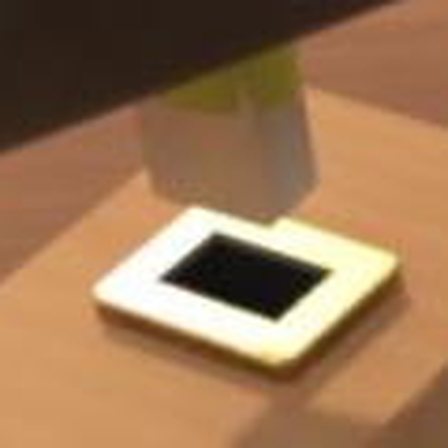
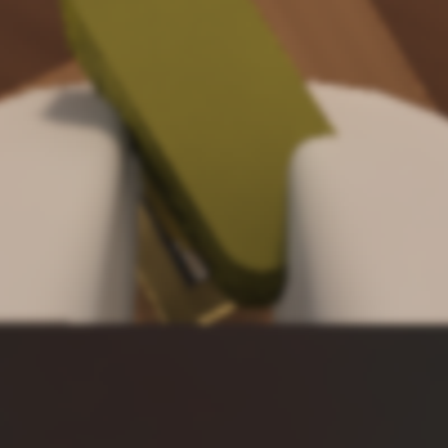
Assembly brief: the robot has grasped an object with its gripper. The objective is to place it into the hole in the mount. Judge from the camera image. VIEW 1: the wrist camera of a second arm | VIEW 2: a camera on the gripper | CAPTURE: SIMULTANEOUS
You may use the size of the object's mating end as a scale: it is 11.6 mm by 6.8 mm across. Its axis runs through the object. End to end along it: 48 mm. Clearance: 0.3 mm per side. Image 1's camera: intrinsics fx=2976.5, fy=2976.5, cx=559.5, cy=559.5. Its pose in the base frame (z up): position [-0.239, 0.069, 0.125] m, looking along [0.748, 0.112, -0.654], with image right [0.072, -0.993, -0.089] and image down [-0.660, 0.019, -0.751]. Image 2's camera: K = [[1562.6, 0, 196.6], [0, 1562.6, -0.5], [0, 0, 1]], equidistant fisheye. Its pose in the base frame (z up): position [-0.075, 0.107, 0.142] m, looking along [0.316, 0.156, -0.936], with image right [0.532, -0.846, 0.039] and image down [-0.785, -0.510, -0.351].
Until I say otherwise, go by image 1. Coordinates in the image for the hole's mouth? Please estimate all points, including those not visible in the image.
(245, 275)
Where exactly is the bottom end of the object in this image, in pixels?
(236, 192)
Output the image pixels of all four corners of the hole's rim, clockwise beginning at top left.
(161, 279), (216, 233), (329, 271), (275, 319)
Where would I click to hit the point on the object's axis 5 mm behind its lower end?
(226, 141)
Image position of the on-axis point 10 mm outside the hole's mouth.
(225, 173)
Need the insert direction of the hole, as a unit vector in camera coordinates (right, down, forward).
[0.09, 0.75, 0.65]
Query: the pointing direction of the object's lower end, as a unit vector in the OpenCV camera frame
[0.08, 0.72, 0.69]
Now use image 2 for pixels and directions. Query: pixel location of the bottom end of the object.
(196, 213)
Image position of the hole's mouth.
(193, 213)
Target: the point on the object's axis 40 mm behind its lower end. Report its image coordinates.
(210, 113)
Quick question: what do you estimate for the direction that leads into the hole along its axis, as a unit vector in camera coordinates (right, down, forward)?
[-0.04, 0.35, 0.94]
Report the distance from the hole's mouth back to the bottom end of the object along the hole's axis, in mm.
9.4 mm
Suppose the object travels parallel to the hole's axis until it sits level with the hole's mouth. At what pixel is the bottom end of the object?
(193, 233)
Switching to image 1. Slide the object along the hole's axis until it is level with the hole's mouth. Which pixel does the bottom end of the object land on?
(254, 288)
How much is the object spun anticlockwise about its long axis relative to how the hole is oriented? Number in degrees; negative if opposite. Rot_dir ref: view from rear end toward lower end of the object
+3
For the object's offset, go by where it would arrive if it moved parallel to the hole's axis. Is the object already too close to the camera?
Yes
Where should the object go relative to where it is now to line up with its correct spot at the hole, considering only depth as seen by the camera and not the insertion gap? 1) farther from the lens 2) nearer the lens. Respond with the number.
1
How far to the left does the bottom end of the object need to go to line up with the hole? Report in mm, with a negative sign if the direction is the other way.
+0.6
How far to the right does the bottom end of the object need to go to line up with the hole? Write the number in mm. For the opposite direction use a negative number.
-0.6
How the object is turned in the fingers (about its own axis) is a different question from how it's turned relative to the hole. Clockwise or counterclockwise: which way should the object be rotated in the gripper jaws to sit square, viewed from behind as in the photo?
Clockwise
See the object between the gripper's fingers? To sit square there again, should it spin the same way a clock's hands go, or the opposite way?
It should spin the same way as a clock's hands, by 32°.
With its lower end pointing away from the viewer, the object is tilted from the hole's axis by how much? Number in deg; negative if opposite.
+3
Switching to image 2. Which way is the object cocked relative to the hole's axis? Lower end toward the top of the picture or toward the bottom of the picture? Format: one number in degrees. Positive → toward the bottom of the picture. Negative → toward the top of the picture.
-2
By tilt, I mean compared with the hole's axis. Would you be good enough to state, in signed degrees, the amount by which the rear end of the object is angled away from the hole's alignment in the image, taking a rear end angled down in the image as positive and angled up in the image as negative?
+2°
